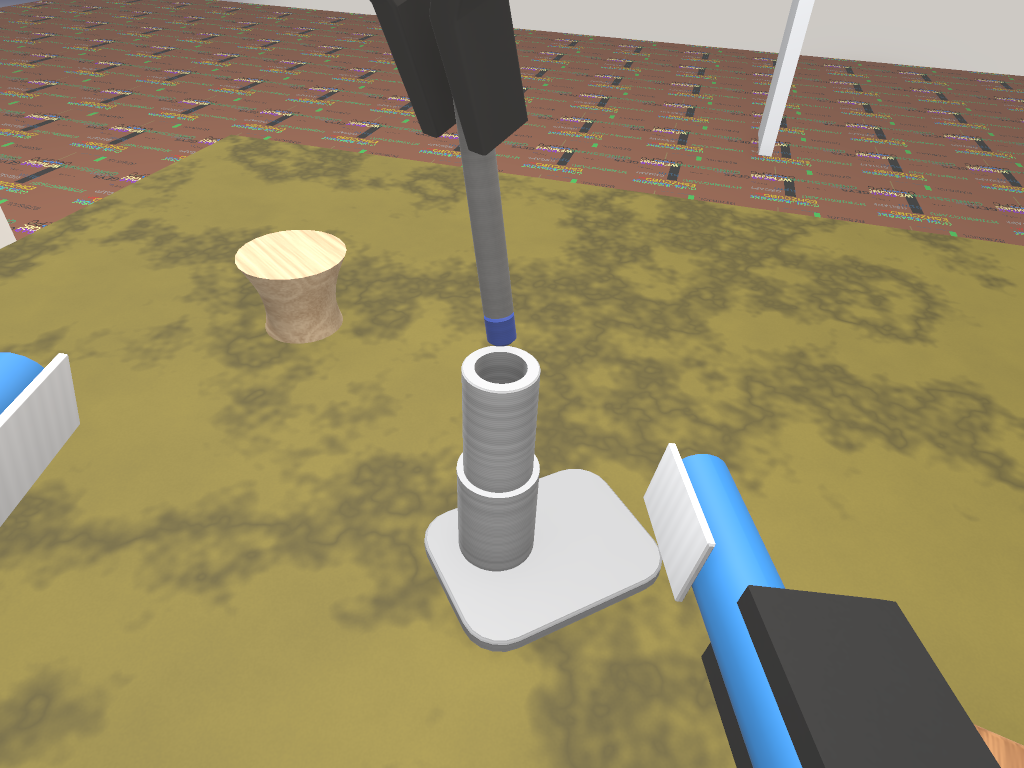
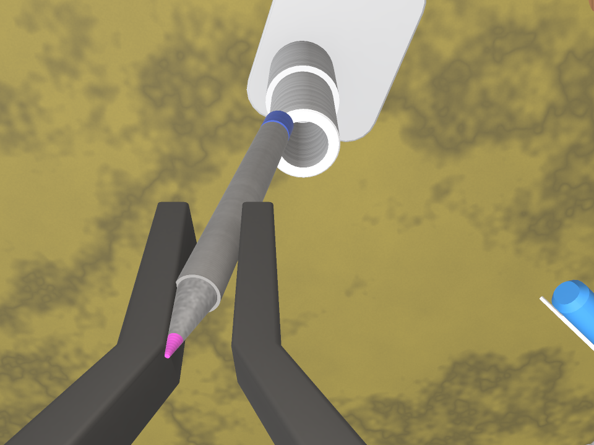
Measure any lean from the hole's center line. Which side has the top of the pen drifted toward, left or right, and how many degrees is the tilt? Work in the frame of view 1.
Left, 8°
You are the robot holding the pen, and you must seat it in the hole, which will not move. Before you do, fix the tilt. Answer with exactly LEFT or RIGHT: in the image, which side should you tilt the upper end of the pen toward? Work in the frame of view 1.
RIGHT
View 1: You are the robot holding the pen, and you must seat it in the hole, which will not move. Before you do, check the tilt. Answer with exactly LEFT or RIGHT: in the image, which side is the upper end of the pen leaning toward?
LEFT
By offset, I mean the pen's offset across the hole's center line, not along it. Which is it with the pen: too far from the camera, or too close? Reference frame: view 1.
Too far from the camera, 9.8 mm.
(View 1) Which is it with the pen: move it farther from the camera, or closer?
Move it closer to the camera, 9.8 mm.
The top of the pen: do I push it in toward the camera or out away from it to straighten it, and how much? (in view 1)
In toward the camera, 5 degrees
